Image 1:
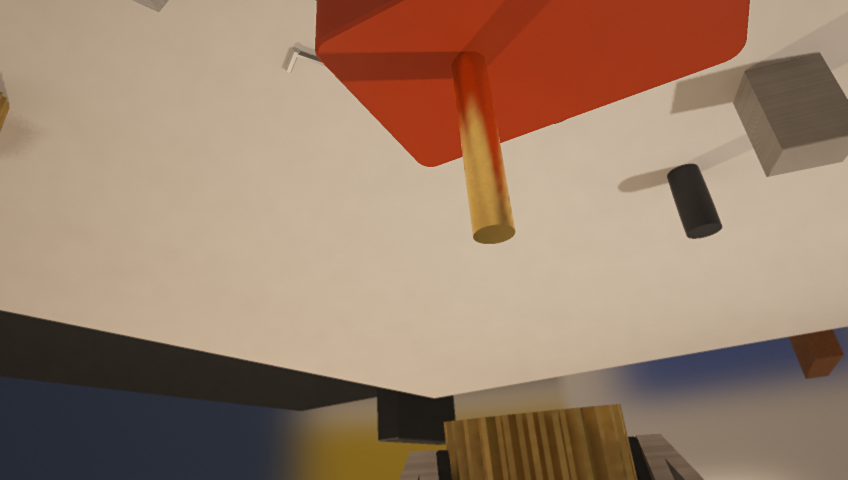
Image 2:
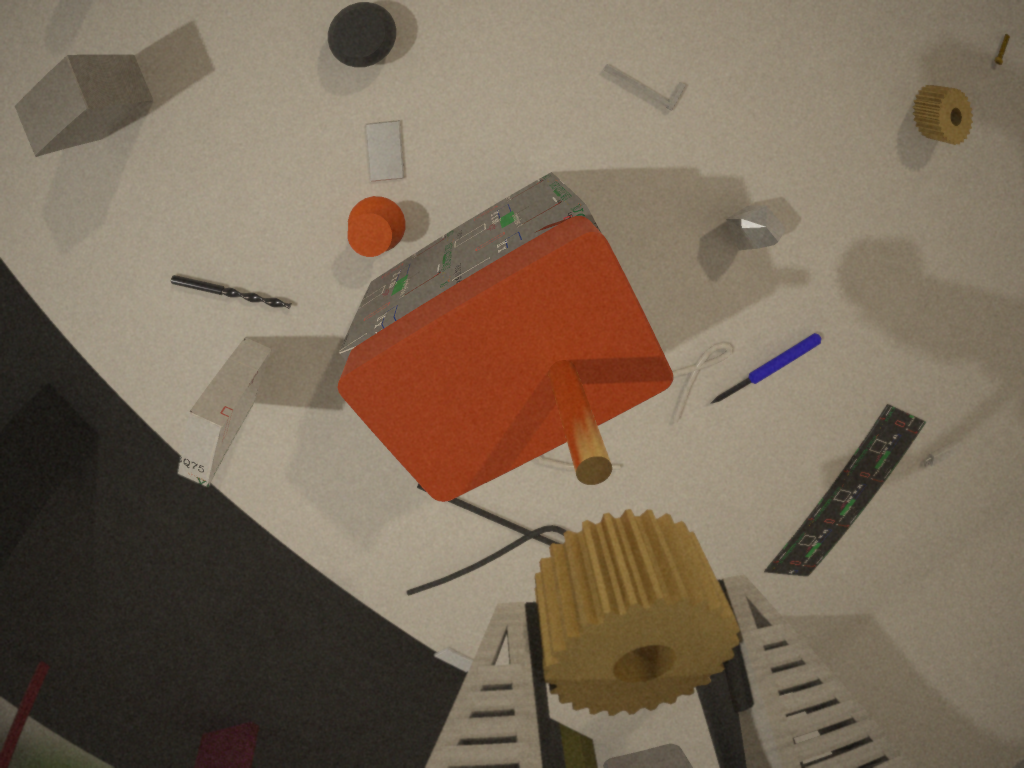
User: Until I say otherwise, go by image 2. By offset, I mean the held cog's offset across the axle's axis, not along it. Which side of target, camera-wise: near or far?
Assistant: Near.
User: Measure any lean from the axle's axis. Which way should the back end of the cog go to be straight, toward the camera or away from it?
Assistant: Away from the camera, by 6°.
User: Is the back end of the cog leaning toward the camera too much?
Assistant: Yes
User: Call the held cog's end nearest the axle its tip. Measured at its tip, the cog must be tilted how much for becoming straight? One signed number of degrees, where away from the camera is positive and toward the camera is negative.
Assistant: -6°
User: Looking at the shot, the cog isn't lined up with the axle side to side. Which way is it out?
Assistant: Left
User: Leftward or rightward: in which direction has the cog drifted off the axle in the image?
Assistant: Leftward
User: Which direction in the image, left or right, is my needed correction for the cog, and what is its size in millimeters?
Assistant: Right, 1.4 mm
